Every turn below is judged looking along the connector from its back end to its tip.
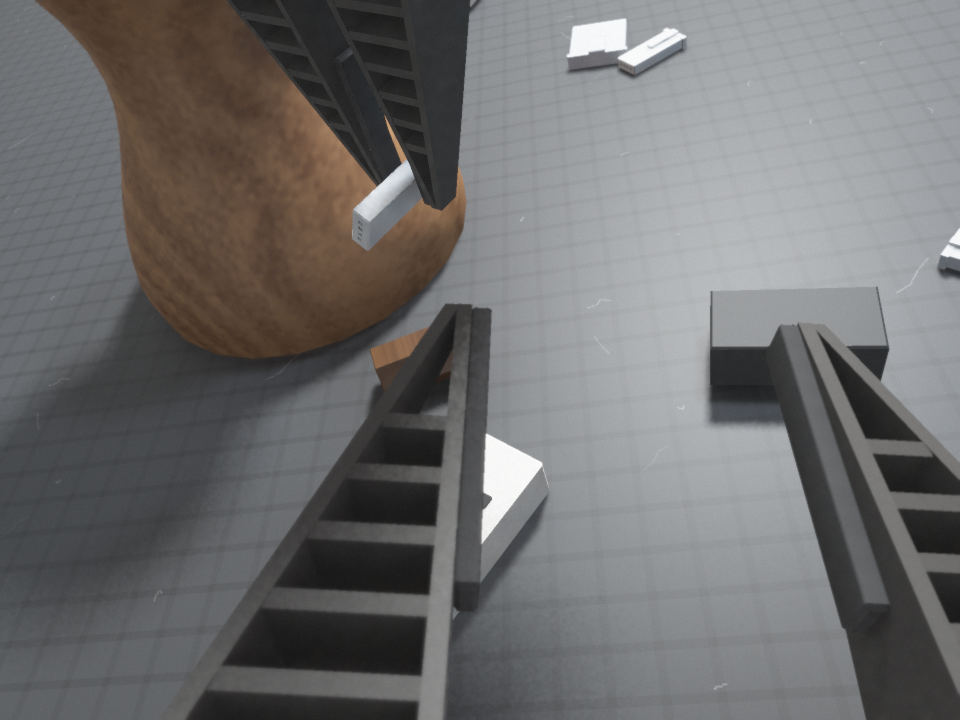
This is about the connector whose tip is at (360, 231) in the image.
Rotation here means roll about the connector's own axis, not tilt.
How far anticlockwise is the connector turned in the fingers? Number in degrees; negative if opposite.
30
